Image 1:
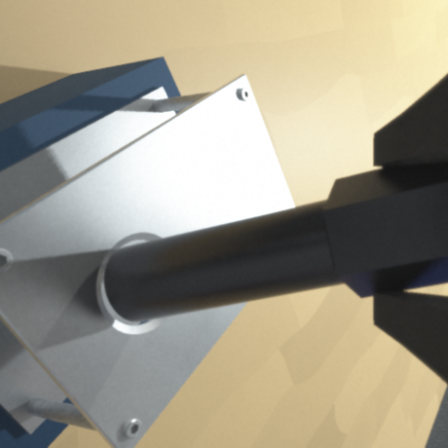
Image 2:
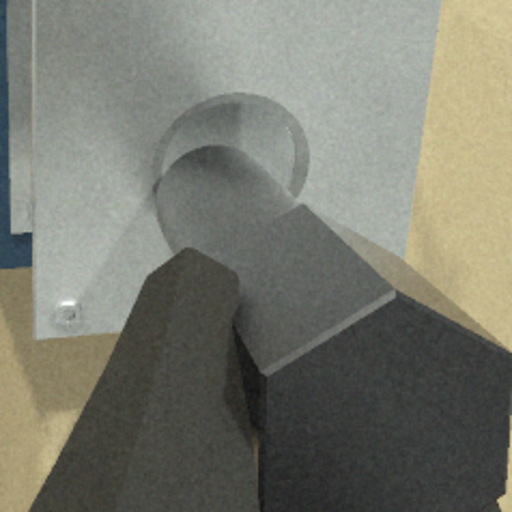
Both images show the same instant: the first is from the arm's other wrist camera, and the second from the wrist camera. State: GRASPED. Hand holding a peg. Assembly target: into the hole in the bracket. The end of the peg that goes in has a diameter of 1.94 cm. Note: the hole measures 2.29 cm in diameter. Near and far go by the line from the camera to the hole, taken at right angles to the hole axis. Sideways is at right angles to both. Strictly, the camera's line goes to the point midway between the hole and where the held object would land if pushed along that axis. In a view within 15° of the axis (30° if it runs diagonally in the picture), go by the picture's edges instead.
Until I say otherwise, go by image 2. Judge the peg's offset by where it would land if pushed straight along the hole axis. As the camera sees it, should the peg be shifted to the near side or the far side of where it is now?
the near side
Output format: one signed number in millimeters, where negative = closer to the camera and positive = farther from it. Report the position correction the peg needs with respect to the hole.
-2
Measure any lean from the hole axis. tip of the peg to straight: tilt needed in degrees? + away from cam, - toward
-14.0°
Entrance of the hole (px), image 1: (143, 282)
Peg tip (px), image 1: (130, 284)
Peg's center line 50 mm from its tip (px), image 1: (309, 247)
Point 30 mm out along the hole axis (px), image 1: (233, 288)
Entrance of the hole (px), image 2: (231, 169)
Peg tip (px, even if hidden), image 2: (213, 201)
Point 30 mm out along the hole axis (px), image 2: (286, 256)
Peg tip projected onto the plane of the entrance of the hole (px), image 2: (210, 195)
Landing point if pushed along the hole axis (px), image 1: (124, 284)
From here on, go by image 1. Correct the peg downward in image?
No
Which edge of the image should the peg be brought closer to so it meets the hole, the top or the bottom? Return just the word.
top
